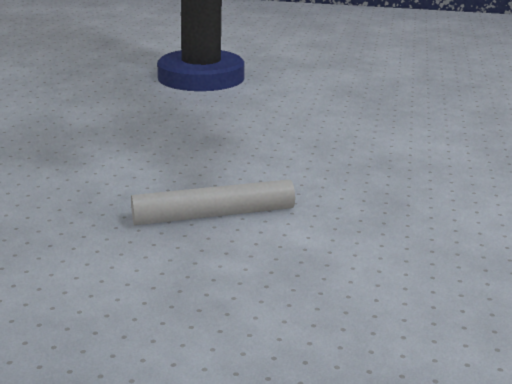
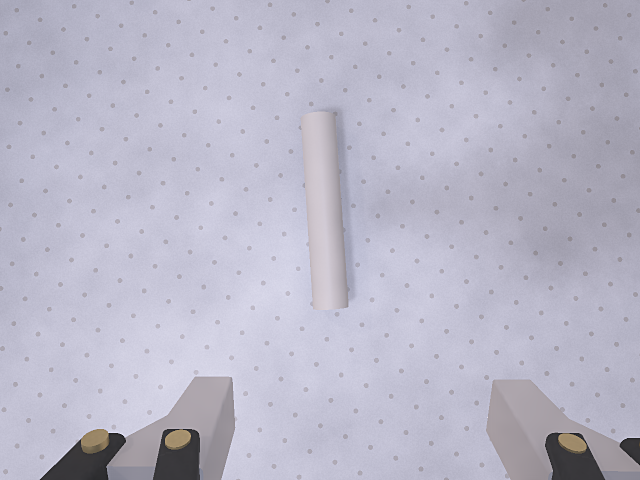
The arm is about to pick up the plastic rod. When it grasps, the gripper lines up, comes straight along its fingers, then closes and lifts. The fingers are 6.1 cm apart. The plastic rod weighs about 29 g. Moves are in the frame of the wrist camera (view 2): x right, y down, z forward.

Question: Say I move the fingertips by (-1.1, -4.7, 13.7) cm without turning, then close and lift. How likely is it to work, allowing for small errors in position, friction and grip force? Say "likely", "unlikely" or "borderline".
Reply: borderline
